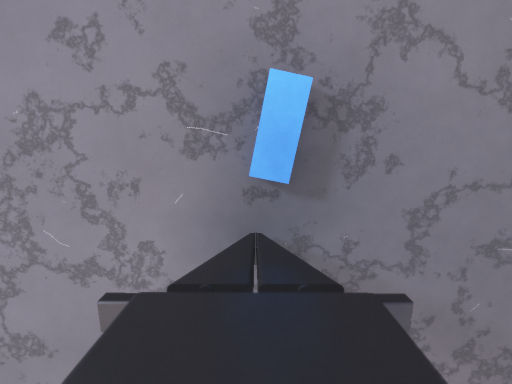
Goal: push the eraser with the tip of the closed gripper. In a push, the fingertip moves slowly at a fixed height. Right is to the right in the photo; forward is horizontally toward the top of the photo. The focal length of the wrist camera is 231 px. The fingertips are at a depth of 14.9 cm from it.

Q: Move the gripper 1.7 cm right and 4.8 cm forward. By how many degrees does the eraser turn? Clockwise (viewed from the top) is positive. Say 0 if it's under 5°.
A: -12

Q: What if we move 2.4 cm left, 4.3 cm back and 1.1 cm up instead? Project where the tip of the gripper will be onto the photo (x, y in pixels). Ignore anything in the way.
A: (217, 310)

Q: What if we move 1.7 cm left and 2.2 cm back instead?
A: (229, 272)

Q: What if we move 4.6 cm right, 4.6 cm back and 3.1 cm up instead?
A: (339, 341)

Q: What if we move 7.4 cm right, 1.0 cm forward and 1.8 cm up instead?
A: (387, 236)

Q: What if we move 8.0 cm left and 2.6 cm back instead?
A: (135, 276)
